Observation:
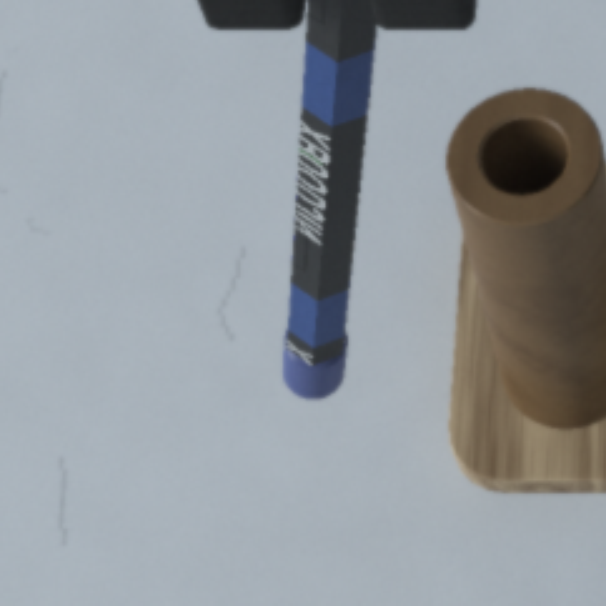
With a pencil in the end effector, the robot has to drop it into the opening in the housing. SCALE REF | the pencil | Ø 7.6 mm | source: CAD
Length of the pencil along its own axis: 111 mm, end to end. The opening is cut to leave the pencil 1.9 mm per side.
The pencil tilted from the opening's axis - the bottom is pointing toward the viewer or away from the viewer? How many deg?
4 degrees away
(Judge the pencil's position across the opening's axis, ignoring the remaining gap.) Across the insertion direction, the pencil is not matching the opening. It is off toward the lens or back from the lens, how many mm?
Toward the lens, 23.0 mm.
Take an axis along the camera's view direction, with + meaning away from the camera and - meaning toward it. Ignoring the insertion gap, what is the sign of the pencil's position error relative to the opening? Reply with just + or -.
-
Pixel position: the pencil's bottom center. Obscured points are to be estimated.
[313, 374]
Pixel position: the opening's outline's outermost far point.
[512, 119]
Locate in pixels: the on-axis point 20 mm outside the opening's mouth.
[507, 76]
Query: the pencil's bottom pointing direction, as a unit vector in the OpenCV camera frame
[-0.15, 0.52, 0.84]
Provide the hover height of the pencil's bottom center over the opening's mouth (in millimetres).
3.3
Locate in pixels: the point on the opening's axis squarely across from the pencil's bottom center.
[521, 142]
